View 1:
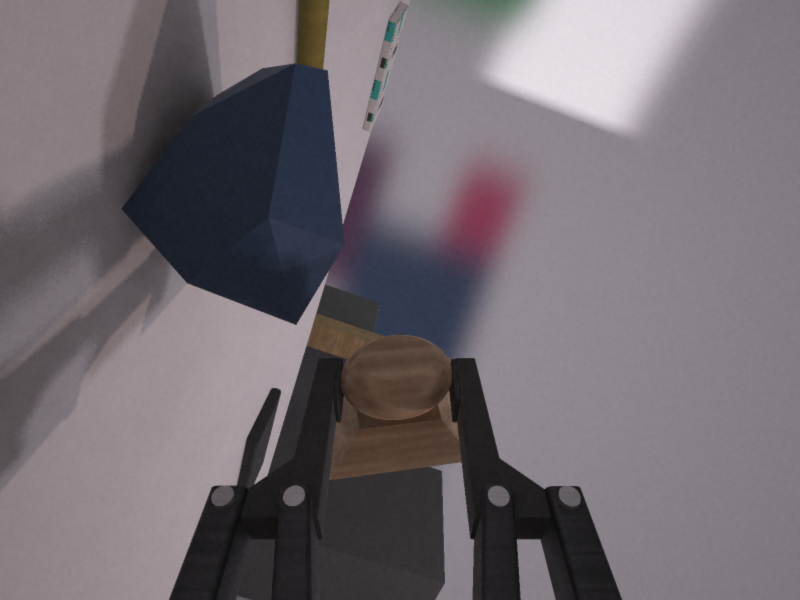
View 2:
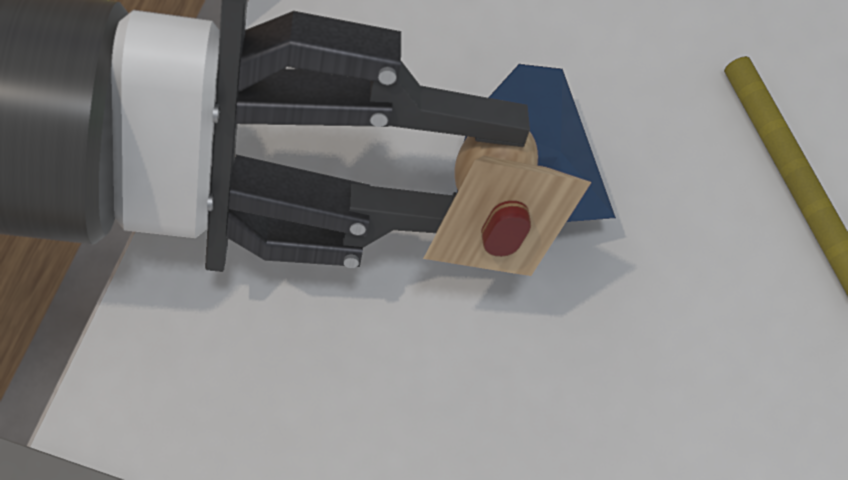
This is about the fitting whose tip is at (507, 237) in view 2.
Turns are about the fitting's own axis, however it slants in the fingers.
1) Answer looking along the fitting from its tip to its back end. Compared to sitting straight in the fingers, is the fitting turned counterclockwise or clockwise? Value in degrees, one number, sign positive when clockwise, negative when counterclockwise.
+9.0
